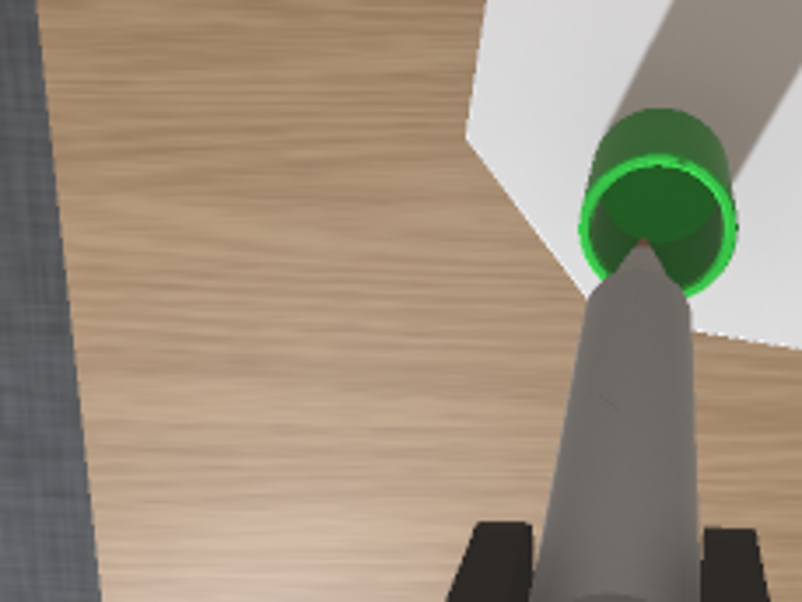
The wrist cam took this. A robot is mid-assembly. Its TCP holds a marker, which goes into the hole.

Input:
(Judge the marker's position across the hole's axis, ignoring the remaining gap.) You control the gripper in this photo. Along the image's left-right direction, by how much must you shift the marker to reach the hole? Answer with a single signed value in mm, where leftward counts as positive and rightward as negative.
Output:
-2.1 mm
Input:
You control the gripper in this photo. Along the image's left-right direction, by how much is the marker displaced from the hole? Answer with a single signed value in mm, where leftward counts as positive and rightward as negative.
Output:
+2.1 mm
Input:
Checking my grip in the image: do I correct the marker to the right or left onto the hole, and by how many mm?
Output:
Right, 2.1 mm
